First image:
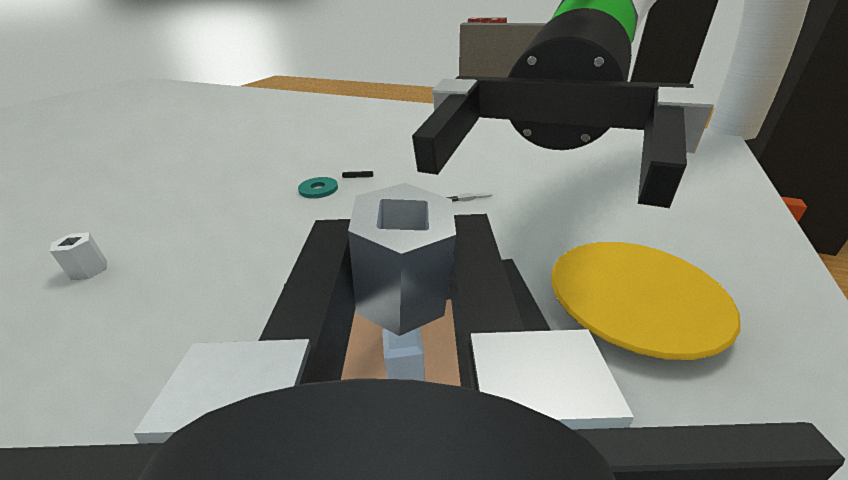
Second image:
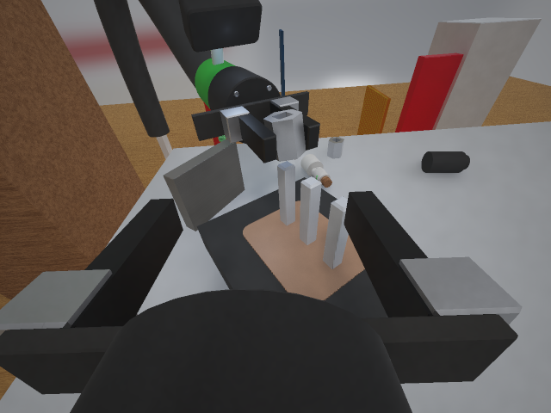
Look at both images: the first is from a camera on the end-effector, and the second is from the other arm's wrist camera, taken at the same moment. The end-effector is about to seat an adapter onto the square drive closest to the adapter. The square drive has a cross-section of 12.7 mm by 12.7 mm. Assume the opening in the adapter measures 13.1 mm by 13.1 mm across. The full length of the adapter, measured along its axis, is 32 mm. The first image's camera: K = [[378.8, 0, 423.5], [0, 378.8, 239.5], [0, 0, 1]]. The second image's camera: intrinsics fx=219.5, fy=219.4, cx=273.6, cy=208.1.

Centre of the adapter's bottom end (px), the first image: [401, 296]
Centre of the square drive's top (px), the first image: [402, 336]
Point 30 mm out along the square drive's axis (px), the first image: [395, 263]
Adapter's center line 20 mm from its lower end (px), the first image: [402, 248]
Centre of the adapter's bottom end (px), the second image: [288, 153]
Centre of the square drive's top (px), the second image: [286, 164]
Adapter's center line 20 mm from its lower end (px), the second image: [284, 130]
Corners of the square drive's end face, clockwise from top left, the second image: [278, 164], [287, 160], [294, 164], [284, 168]
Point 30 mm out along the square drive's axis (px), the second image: [285, 132]
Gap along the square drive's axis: 13 mm
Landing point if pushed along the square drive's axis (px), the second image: [288, 166]
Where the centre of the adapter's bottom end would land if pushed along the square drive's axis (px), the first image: [403, 324]

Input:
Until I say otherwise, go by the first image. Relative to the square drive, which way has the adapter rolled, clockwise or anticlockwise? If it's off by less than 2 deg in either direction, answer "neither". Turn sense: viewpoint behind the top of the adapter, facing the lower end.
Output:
Clockwise

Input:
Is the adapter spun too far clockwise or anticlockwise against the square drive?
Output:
clockwise

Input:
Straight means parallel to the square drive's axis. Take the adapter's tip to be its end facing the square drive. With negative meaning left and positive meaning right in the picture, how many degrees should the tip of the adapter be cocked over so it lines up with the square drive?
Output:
4.2°

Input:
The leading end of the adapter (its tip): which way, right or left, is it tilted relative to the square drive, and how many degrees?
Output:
Left, 4.2°

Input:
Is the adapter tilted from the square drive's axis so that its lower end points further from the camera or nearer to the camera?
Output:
Further

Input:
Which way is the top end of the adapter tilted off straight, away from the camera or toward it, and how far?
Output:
Toward the camera, 6.4 degrees

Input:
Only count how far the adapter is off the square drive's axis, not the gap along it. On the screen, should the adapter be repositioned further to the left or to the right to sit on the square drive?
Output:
It should be repositioned further to the left.

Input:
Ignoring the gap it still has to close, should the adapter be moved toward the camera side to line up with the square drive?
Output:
Yes

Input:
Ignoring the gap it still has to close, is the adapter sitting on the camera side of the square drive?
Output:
No

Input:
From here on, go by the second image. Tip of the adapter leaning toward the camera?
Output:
Yes

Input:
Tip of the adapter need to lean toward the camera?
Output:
No

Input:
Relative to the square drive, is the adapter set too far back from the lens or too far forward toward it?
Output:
Too far forward toward the lens, 5 mm.

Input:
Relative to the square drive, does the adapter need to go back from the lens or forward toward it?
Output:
Back from the lens, 5 mm.
